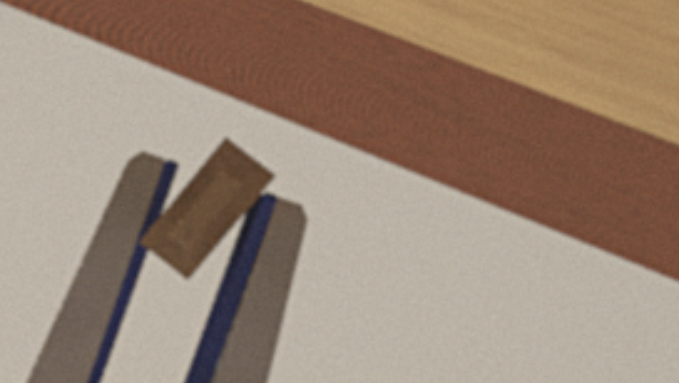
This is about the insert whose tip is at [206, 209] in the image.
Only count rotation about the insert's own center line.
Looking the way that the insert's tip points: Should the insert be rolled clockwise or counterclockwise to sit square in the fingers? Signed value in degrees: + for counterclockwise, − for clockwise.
-19.4

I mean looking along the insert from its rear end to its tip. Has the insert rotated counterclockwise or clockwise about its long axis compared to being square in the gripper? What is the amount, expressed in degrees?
Counterclockwise, 19.4°

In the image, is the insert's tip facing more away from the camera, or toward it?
Toward
